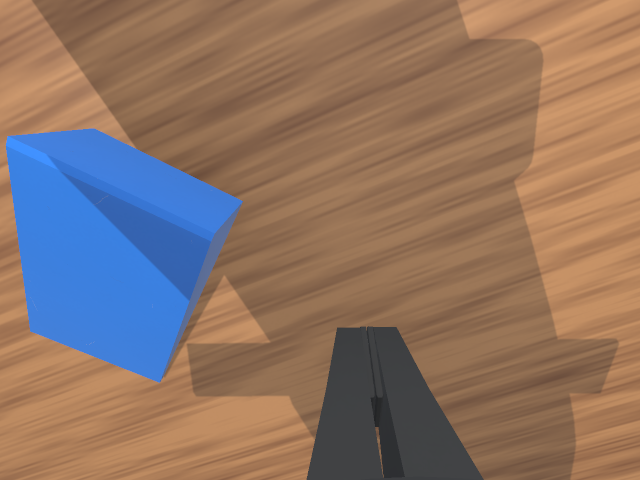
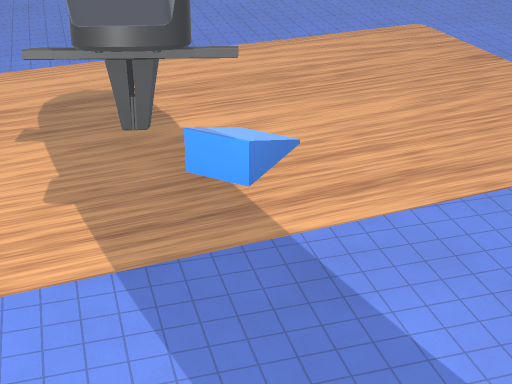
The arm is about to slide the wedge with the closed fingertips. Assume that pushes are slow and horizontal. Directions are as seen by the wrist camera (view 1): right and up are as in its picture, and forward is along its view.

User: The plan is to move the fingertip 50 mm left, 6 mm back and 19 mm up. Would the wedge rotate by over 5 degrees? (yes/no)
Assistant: no
